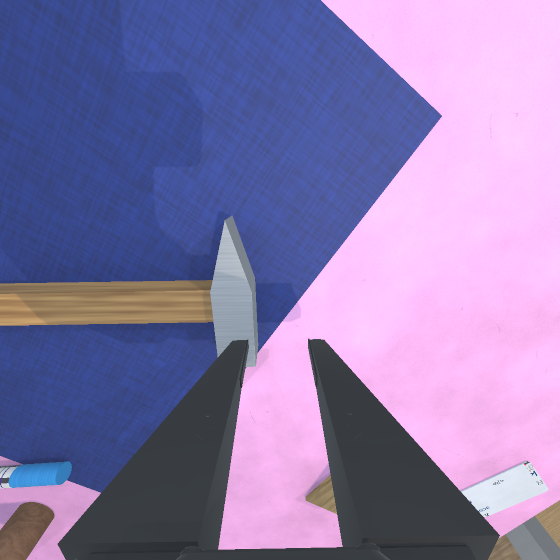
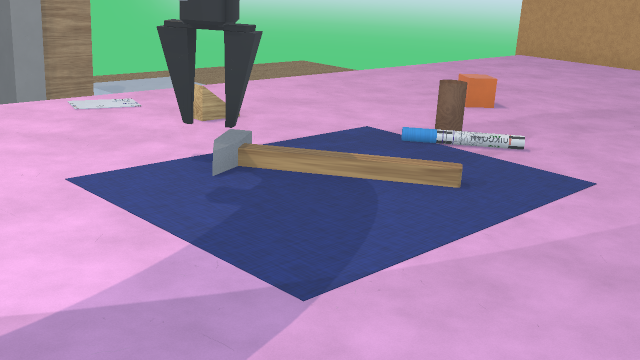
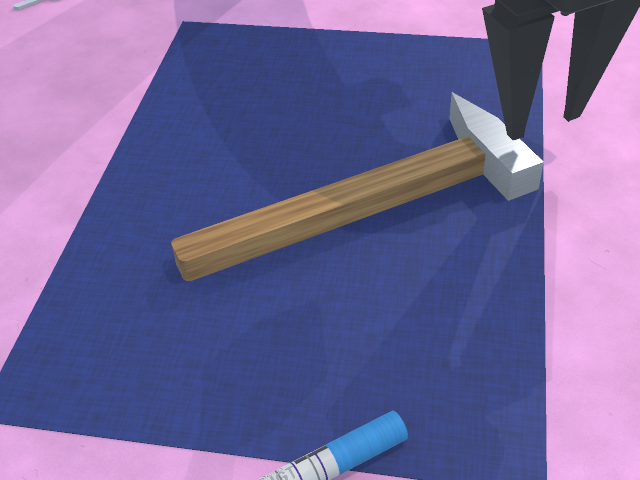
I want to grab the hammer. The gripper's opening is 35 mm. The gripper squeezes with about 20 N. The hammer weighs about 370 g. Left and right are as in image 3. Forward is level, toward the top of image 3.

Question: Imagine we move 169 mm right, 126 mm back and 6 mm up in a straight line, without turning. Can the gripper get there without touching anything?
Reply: No
